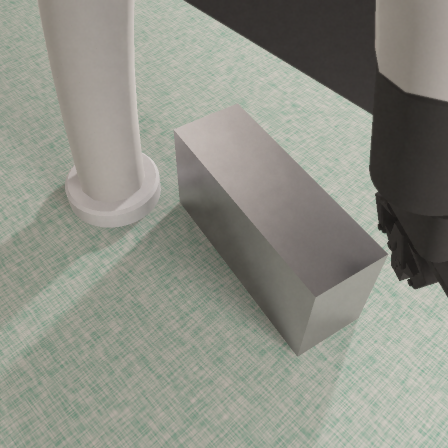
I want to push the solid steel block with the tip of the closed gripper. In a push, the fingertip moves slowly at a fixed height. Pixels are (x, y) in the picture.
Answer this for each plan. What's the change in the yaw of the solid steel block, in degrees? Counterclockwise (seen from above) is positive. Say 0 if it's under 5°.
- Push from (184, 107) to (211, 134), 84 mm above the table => 0
